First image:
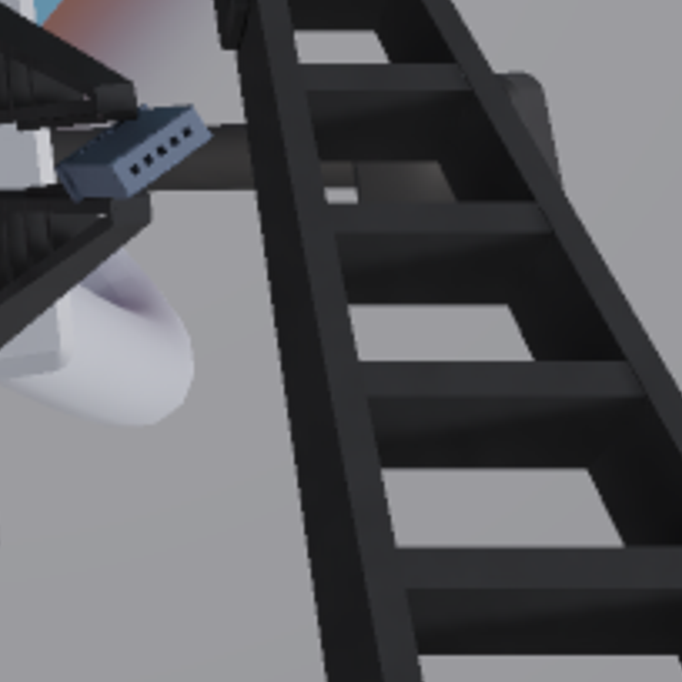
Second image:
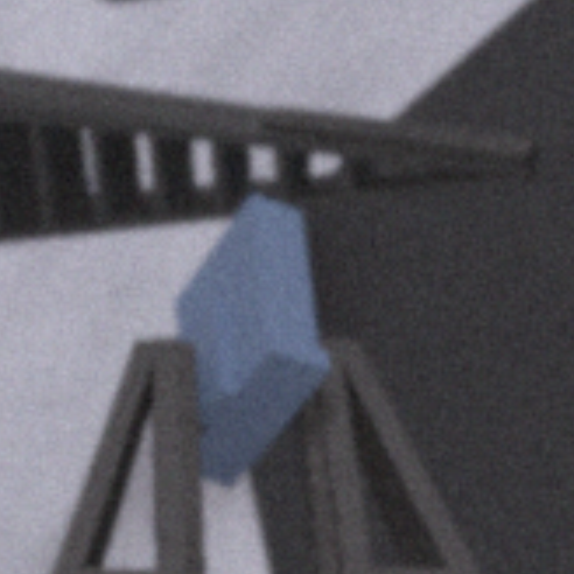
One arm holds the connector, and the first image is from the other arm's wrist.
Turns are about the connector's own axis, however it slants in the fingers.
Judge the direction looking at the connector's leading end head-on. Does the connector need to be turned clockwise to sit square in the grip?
yes
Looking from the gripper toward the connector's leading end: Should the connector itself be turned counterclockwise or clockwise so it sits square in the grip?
counterclockwise
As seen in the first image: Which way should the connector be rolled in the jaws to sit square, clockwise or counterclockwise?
clockwise
